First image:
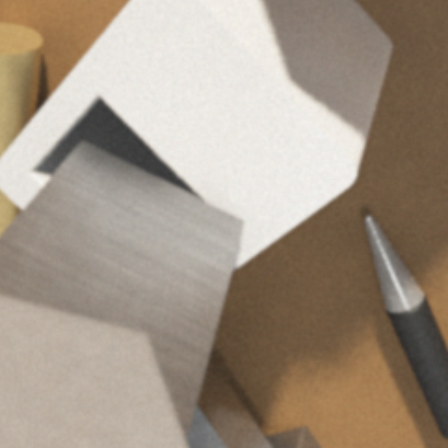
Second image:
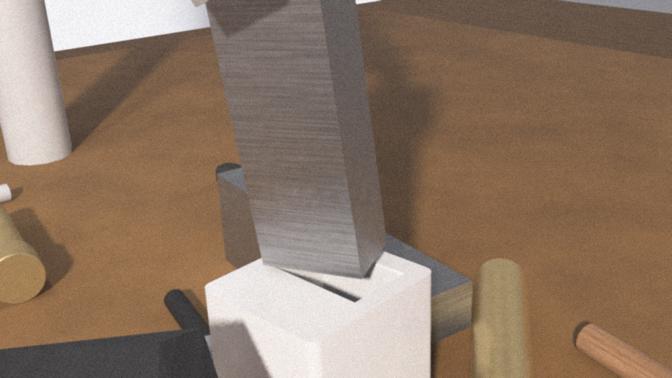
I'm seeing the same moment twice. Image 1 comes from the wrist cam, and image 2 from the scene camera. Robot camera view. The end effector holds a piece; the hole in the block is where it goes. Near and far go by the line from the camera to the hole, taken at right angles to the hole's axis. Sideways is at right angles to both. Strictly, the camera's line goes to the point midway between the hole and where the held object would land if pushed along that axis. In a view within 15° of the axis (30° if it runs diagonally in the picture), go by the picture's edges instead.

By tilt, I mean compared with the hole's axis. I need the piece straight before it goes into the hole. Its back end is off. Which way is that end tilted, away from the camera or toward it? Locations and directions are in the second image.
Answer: Toward the camera.

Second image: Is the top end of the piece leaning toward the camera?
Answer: Yes

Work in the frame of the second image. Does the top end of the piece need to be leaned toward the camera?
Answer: No

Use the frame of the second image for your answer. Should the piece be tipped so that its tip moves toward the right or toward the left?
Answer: Its tip should move toward the left.

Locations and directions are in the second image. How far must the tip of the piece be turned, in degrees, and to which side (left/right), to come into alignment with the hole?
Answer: 6 degrees, left

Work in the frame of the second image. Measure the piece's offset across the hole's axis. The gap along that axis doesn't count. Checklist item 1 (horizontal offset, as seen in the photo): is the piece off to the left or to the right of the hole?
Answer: Left

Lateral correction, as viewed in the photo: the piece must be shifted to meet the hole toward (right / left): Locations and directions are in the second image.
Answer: Right

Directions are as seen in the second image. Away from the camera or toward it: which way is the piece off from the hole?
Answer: away

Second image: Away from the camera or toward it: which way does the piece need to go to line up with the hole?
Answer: toward

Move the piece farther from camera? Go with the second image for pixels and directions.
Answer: No

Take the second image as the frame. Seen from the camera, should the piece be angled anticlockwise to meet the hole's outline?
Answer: No

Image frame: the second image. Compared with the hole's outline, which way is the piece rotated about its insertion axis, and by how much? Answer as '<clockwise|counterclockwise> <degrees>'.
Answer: counterclockwise 19
